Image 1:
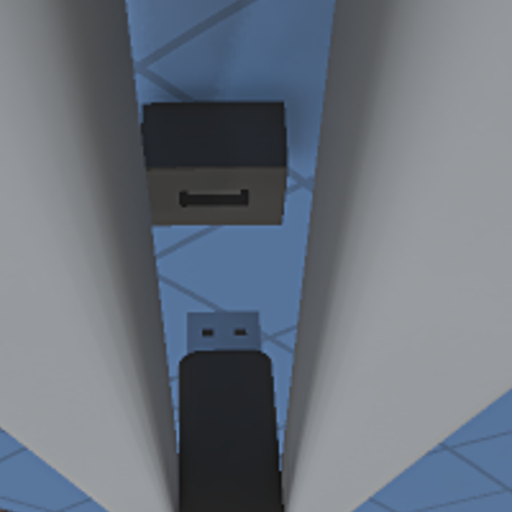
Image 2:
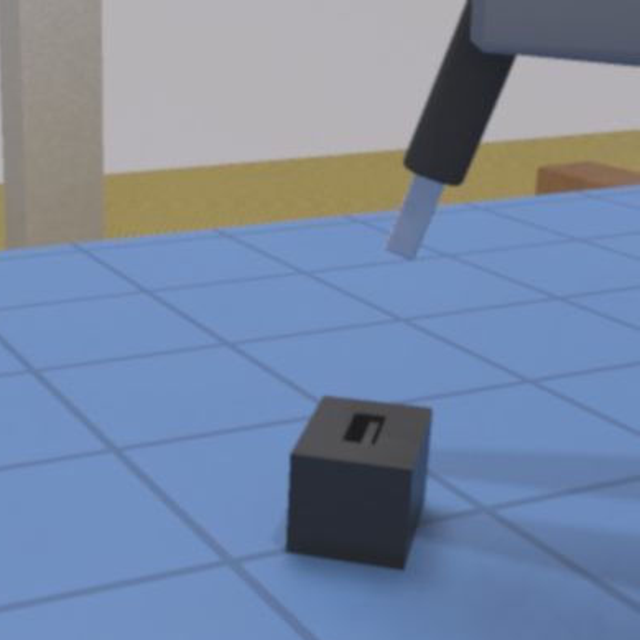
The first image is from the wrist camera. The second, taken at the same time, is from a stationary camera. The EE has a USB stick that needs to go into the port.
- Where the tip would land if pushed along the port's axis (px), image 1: (220, 185)
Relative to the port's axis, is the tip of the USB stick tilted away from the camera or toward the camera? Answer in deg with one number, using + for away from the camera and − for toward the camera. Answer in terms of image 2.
2.8
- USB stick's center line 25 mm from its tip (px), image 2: (470, 82)
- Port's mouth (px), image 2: (364, 428)
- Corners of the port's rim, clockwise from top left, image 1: (179, 190), (249, 189), (248, 205), (179, 206)
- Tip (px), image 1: (223, 320)
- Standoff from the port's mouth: 3.0 cm
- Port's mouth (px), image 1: (214, 198)
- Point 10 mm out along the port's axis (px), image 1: (215, 239)
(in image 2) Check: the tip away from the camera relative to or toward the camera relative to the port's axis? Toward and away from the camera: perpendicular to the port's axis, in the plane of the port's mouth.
Toward
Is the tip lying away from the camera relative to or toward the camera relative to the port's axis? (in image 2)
Toward
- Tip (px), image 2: (403, 245)
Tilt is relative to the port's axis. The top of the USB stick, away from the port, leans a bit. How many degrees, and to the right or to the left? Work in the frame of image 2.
17.2° to the right
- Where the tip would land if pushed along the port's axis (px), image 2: (389, 433)
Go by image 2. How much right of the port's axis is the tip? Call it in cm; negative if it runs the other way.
0.4
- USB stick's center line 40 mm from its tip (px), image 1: (230, 501)
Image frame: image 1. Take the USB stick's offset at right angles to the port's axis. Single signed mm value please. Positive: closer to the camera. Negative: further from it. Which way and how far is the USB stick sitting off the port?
4
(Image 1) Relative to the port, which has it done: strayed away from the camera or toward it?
toward
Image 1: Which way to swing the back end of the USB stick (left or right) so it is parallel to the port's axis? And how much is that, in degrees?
Left, 0.7°
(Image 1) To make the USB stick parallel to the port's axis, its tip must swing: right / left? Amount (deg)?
Right, 0.7°
